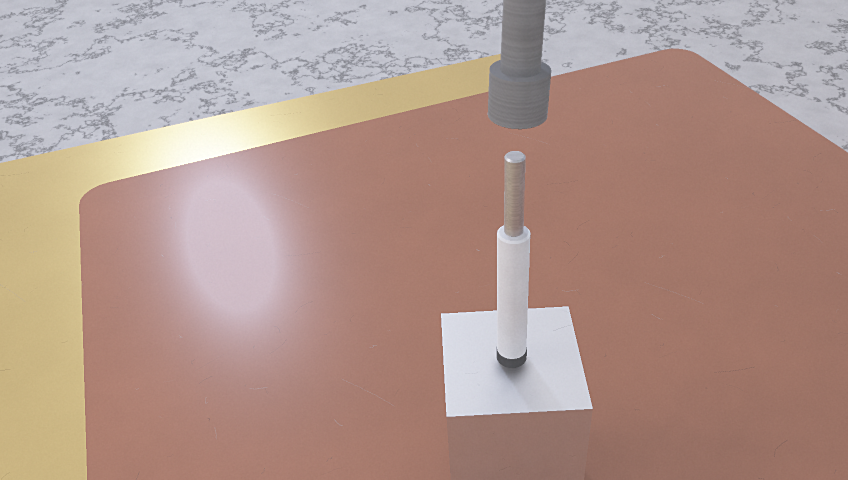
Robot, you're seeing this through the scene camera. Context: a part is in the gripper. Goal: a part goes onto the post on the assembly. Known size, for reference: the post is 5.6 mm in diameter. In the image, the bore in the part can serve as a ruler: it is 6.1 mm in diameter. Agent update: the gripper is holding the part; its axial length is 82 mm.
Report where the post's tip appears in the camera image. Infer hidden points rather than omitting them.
(515, 155)

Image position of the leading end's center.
(517, 116)

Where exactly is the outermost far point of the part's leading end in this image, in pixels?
(517, 103)

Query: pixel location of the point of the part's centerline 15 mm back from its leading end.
(520, 61)

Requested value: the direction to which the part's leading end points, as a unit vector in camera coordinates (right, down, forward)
[0.01, 0.81, 0.58]

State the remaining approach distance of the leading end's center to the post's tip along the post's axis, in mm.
11.0 mm

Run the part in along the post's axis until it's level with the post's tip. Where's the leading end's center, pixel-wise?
(516, 151)

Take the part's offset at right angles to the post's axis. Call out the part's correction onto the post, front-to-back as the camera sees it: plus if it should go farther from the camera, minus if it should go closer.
-1.9 mm

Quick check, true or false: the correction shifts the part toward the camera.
True

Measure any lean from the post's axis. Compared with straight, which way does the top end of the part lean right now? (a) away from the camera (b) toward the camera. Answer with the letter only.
a

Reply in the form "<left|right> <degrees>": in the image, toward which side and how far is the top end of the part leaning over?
right 2

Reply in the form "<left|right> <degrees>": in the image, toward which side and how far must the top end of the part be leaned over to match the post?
left 2
